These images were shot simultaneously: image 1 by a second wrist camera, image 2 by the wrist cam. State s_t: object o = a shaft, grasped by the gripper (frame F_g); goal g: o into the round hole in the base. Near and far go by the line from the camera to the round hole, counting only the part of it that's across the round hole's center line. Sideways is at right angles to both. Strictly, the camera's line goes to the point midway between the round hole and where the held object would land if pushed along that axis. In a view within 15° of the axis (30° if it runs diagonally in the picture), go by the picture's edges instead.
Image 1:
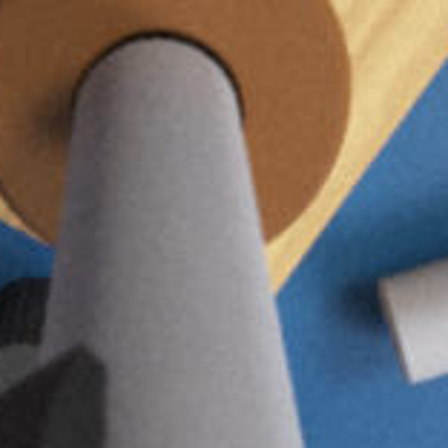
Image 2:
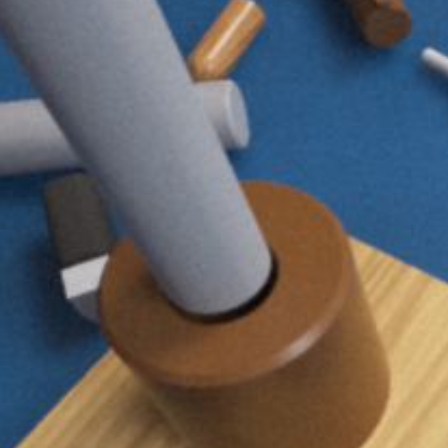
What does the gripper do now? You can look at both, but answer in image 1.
It's lined up and straight, so push it straight in.

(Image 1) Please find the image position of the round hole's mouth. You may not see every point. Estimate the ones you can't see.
(157, 116)

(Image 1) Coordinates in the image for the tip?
(156, 119)

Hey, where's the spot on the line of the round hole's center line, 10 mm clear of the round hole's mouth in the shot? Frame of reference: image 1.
(158, 142)

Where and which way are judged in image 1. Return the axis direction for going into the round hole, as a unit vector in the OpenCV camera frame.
[-0.01, -0.52, 0.85]

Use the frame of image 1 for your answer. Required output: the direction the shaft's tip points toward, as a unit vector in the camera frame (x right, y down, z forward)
[-0.01, -0.52, 0.85]

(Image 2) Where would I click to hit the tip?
(218, 271)

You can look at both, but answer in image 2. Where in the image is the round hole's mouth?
(221, 276)

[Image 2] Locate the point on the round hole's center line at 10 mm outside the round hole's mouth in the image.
(205, 247)

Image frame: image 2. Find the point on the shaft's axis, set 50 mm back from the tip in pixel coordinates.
(118, 88)

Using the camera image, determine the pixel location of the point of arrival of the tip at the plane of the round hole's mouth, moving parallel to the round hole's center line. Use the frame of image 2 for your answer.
(220, 276)

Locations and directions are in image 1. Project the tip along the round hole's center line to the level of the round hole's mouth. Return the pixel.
(156, 115)
